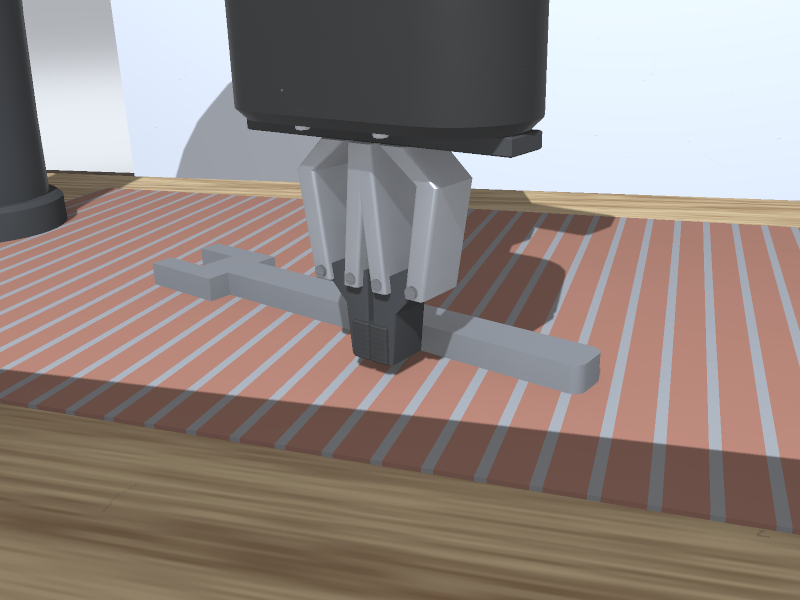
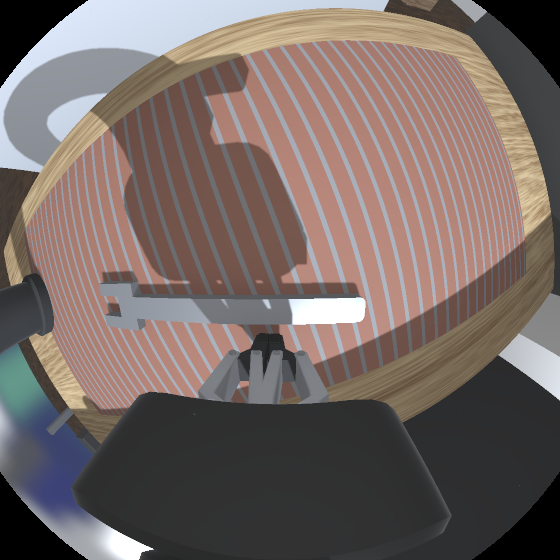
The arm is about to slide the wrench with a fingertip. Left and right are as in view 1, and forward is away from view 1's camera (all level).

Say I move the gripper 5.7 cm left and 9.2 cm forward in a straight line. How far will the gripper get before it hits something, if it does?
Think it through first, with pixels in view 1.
Path of the gripper's tip: (387, 351) to (272, 276)
Height above the table: 0.6 cm to 0.6 cm
After 2.7 cm, a finger hits the wrench at (382, 314).
Answer: About 2.7 cm
